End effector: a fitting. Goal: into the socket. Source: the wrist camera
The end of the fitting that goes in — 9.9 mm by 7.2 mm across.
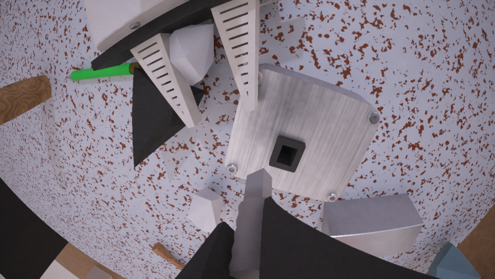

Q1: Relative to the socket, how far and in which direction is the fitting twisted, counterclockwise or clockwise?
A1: It's twisted 41° clockwise.

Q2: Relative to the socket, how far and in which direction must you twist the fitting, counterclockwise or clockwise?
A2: Twist it 41° counterclockwise.

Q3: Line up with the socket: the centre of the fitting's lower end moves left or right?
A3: Right

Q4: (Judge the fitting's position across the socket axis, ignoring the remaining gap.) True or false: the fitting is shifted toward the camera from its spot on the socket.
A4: False

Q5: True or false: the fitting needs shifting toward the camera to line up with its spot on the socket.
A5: True

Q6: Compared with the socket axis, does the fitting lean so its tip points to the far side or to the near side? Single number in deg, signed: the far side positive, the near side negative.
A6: -9

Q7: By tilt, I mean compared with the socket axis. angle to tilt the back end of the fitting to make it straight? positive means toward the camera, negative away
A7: +9°

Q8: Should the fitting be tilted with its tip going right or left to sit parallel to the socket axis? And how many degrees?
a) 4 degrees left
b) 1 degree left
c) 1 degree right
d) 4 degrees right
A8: d

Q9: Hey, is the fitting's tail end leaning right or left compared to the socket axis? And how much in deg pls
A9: Right, 4 degrees

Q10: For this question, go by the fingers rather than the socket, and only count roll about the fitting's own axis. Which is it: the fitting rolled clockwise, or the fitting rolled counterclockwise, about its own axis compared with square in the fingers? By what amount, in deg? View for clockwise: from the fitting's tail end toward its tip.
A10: Counterclockwise, 2 degrees

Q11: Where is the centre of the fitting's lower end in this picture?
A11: (259, 176)

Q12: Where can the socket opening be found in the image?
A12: (286, 155)

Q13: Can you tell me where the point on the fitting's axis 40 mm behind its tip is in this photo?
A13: (253, 252)

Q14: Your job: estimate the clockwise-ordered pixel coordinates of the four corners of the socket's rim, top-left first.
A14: (282, 144), (297, 149), (290, 166), (276, 162)

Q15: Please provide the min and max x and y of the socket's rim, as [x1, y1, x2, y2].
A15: [276, 144, 297, 166]

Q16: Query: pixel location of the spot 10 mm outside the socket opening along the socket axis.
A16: (286, 165)

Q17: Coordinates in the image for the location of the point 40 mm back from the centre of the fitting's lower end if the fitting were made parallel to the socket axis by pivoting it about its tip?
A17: (245, 242)

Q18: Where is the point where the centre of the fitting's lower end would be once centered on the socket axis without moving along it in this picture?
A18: (286, 174)

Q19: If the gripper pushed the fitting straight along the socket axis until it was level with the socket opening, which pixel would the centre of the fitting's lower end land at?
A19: (263, 157)
